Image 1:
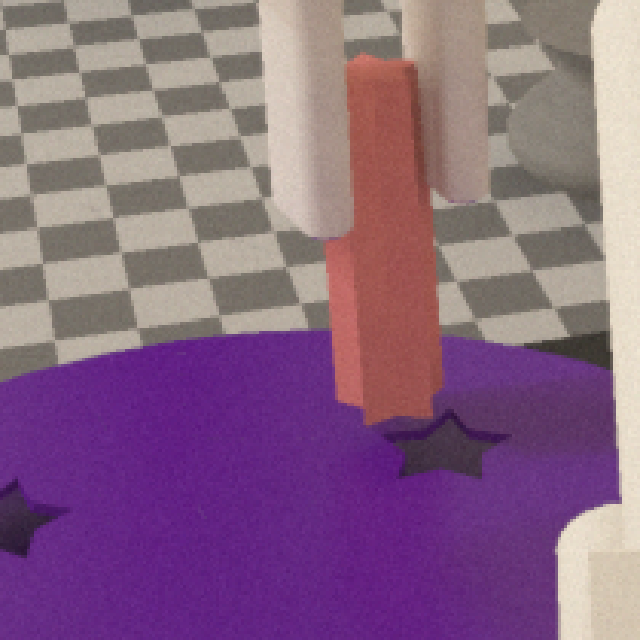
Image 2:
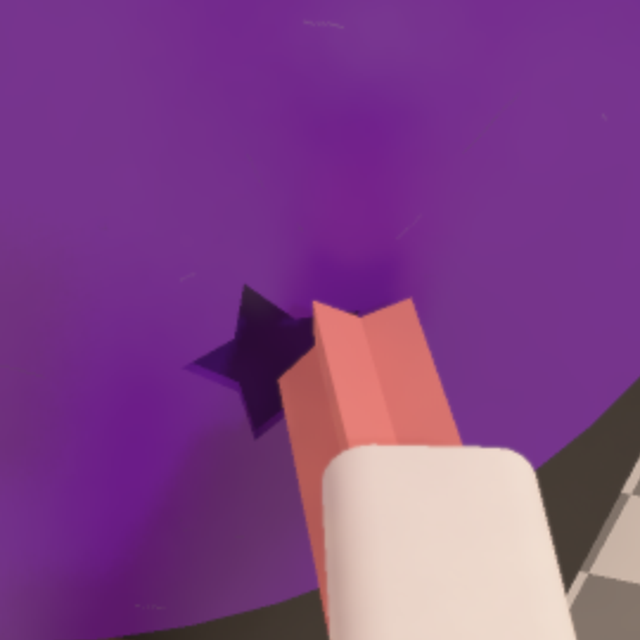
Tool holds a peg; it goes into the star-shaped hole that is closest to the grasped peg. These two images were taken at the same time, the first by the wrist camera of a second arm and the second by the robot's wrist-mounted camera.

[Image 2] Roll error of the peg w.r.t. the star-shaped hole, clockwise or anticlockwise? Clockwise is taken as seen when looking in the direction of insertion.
Anticlockwise
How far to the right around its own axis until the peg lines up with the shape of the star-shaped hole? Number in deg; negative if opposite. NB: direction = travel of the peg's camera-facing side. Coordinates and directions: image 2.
13
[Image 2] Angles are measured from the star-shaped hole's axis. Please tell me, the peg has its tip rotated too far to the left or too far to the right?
Too far to the left.
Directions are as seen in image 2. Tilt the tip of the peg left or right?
Right
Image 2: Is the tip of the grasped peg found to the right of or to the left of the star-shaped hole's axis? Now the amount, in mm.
Right, 8.2 mm
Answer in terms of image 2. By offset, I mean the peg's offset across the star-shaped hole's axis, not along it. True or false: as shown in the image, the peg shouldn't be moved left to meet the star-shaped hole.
False
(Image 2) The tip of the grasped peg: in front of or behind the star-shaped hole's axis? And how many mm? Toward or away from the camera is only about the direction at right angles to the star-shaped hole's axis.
In front, 3.8 mm
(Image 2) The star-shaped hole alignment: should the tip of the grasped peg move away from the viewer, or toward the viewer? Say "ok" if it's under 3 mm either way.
Away
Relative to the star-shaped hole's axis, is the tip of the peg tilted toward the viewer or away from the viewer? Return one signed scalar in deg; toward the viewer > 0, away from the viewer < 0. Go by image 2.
2
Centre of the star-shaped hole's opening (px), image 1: x=444, y=446
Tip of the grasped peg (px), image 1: x=393, y=401
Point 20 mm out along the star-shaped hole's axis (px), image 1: x=440, y=332
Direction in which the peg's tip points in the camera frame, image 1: [0.03, 0.94, 0.34]
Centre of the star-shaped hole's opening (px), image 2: x=280, y=363
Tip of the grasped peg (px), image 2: x=357, y=356
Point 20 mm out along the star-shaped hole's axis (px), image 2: x=282, y=477
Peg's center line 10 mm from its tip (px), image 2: x=373, y=413
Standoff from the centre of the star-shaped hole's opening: 5.2 mm
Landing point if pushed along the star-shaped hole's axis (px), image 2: x=354, y=329
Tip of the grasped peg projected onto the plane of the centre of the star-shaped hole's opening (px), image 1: x=394, y=430
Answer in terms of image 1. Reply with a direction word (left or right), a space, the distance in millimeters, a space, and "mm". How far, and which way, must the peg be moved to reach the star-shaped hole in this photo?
right 7.5 mm
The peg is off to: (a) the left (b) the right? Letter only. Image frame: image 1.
a
